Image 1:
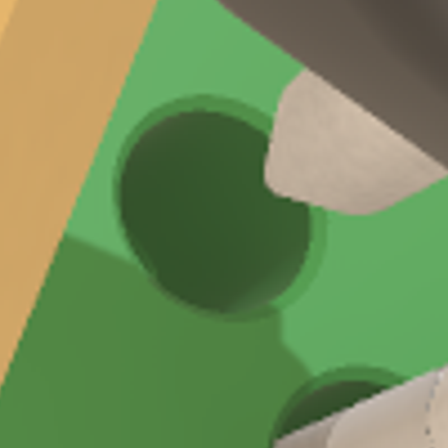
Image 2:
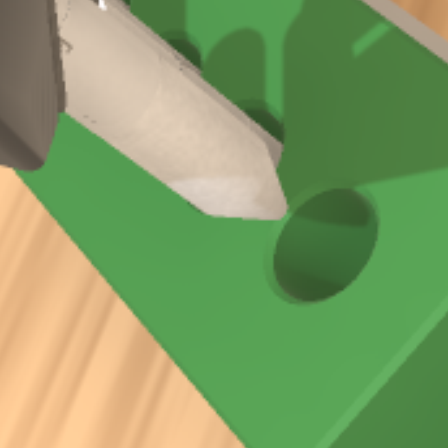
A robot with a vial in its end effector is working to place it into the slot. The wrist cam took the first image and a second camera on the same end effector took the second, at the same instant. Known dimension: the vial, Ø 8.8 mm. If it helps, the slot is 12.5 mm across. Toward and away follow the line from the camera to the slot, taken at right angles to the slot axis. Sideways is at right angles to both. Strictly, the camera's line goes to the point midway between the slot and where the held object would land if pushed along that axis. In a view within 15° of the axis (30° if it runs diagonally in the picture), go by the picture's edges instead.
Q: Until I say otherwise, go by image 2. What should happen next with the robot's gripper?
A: It's lined up and straight, so push it straight in.
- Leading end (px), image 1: (281, 177)
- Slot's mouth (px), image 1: (222, 207)
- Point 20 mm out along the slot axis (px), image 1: (388, 110)
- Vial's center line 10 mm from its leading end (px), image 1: (365, 127)
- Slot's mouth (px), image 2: (320, 240)
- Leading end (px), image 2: (278, 210)
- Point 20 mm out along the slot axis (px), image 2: (199, 148)
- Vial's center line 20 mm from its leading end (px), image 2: (150, 112)
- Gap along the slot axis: 7.0 mm
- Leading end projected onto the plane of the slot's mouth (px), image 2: (318, 241)
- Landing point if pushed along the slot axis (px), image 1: (225, 209)
